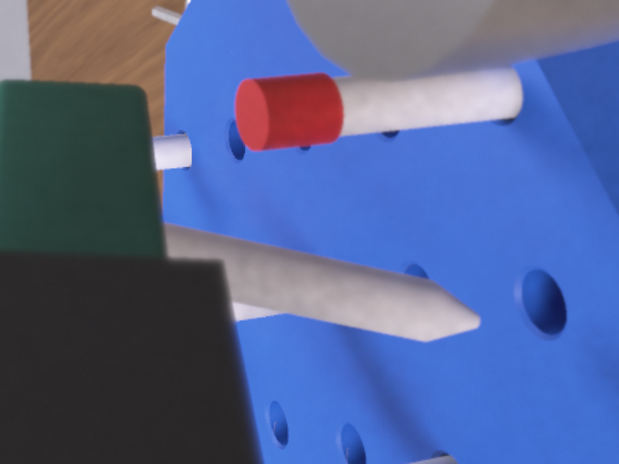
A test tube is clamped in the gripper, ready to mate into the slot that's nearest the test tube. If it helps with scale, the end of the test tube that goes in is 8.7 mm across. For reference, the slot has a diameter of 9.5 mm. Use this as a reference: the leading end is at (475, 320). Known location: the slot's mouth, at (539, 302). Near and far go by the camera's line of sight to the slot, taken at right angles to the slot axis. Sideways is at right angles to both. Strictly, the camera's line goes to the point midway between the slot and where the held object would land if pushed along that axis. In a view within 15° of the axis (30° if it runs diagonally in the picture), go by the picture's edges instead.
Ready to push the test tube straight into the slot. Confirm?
Not yet. Swing the test tube's rear end 18.4 degrees down in the image, pivoting on its leading end. Shift the test tube 1 mm up in the image. Then push it straight in.
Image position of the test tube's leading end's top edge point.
(475, 312)
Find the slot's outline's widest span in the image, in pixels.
68 px
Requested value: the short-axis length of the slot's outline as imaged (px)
41 px
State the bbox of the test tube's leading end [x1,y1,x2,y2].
[471, 312, 480, 328]
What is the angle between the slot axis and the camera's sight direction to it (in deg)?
51.9 degrees
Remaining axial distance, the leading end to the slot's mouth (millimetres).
12 mm
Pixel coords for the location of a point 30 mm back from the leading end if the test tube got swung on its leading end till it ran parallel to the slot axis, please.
(290, 352)
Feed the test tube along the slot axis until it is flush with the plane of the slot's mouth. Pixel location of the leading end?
(543, 308)
